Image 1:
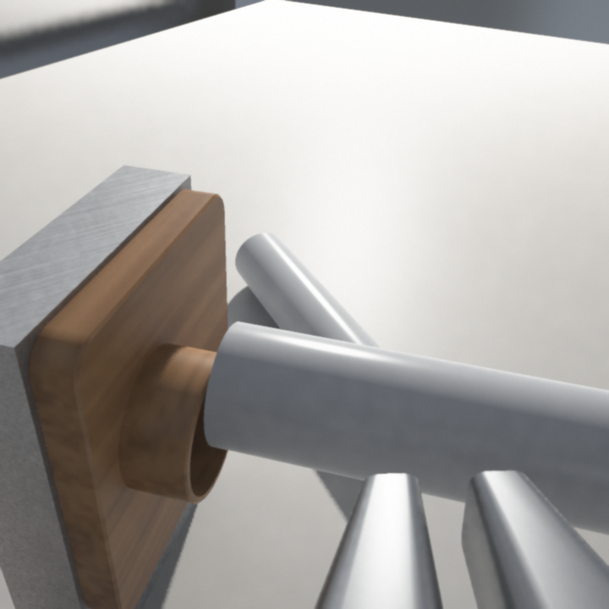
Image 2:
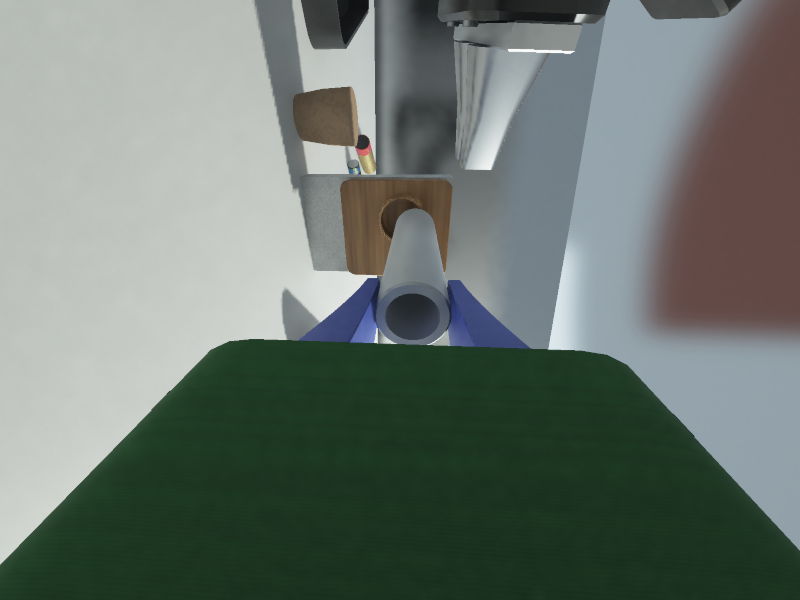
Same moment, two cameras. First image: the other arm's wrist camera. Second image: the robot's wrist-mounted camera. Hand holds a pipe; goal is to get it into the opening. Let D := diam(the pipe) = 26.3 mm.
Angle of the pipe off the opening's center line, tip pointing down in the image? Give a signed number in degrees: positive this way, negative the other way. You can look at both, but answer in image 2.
0
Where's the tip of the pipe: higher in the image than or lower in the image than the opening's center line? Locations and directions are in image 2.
Lower
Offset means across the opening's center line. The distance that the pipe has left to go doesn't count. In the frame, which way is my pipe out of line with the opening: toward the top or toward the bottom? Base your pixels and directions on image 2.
bottom
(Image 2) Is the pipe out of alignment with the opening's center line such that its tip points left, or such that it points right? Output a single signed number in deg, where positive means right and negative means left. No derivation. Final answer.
0
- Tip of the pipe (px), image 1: [227, 383]
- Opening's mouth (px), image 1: [215, 428]
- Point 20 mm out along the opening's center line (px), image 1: [307, 448]
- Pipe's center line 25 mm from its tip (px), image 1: [344, 407]
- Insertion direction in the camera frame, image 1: [-0.97, -0.17, 0.18]
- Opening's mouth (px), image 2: [401, 220]
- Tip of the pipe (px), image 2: [414, 228]
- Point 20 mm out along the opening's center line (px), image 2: [400, 228]
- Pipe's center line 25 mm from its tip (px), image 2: [414, 239]
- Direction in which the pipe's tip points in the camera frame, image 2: [0.06, -0.47, 0.88]
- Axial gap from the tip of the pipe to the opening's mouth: 1.0 mm
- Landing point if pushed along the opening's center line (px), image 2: [414, 228]
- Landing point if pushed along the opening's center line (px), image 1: [222, 382]
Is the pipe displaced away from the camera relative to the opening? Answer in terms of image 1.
No
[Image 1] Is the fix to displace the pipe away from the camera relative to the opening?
Yes
